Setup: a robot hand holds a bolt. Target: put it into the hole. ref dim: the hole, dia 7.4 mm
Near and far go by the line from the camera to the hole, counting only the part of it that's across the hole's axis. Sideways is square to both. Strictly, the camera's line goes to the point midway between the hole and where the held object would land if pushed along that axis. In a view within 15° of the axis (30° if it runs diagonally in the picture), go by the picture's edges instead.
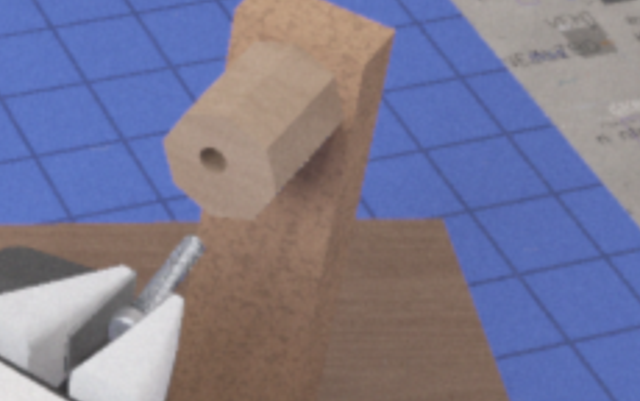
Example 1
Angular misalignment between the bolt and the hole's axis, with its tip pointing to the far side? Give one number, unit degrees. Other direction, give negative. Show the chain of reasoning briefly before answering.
If it were straight, the bolt would be seen about 46° from end-on
It's seen about 41° from end-on
Its rear end leans 46 - 41 = 5° to the near side, so its tip points to the far side
=> 5
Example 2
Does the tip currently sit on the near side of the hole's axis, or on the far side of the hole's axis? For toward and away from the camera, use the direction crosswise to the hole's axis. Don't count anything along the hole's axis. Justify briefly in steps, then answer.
Tip at [193, 245], hole at [213, 160]
Gap along the axis ≈ 6.9 mm
Pushed straight in, it lands at [207, 230]
Its miss has a component of 55.0 px to the far side
Scale that way ≈ 2.92 px/mm
Offset = 55.0 / 2.92 = 18.8 mm
=> far side
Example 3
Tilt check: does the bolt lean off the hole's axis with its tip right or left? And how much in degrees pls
3° left
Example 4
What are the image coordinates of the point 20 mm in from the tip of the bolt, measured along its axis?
[159, 289]
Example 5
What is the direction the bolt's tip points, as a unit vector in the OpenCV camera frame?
[0.49, -0.46, 0.74]
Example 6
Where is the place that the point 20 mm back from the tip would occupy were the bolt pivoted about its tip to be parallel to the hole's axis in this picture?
[152, 289]
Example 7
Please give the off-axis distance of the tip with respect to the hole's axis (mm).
21.6
